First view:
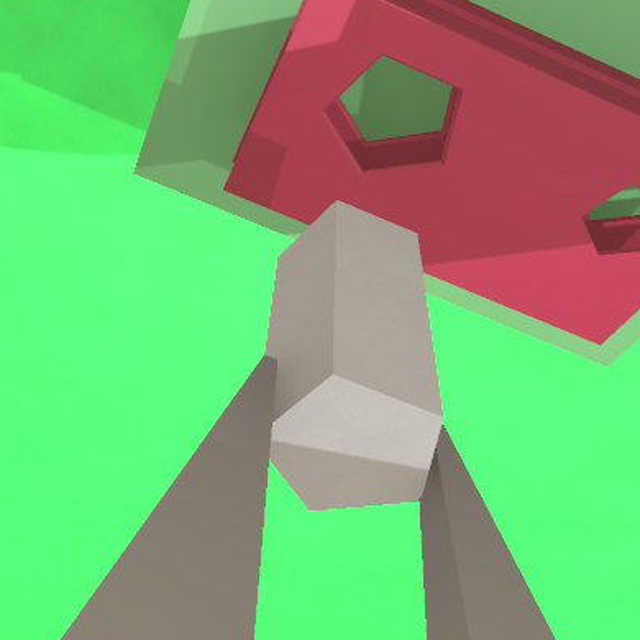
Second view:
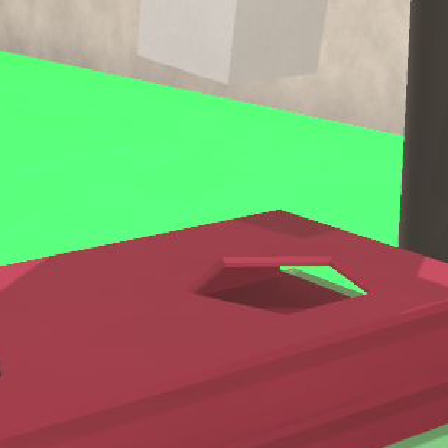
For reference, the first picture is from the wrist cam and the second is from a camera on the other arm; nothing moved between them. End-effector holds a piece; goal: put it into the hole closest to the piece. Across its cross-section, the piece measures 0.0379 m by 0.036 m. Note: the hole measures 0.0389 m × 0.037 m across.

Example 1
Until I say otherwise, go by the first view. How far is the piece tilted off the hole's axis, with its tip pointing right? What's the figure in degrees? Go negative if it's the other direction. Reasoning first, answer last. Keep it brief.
Tip at [350, 264]
50 mm back along its center line: [350, 378]
If it were straight, that would be at [332, 403]
The difference has a component of 15.4 px right
At about 4.43 px/mm, that's 15.4 / 4.43 = 3.5 mm
Its back end leans asin(3.5 / 50) = 4° that way, so its tip points left
Final answer: -4
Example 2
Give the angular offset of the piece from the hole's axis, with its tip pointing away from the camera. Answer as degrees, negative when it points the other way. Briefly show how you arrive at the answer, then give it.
Tip at [350, 264]
50 mm back along its center line: [350, 378]
If it were straight, that would be at [332, 403]
The difference has a component of 24.7 px closer to the camera
At about 2.88 px/mm, that's 24.7 / 2.88 = 8.6 mm
Its back end leans asin(8.6 / 50) = 10° that way, so its tip points farther from the camera
Final answer: 10
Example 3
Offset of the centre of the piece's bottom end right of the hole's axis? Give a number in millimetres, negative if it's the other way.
-7.8
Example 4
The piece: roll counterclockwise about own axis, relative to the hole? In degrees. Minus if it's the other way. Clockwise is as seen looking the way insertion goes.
0
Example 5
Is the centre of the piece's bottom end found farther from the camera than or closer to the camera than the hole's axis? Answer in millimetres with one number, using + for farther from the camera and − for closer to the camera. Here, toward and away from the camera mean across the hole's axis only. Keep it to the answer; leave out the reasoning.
18.1
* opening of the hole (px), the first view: [393, 121]
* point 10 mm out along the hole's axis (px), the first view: [391, 139]
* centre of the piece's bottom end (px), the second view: [227, 55]
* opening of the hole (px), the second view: [280, 280]
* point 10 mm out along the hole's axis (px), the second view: [281, 236]
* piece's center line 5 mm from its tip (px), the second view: [229, 32]
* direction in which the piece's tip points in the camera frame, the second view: [-0.10, 0.84, 0.53]
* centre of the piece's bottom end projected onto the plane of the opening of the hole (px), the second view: [228, 259]
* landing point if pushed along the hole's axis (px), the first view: [361, 171]
